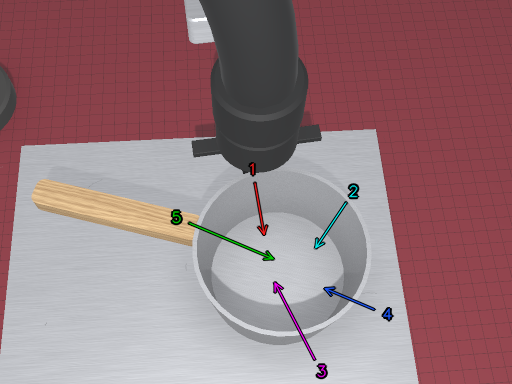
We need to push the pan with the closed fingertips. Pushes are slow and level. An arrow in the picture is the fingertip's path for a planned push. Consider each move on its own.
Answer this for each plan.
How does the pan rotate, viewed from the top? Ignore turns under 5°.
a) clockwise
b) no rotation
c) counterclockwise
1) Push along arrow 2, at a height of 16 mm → a
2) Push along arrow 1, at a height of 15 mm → b
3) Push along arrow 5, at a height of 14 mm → a
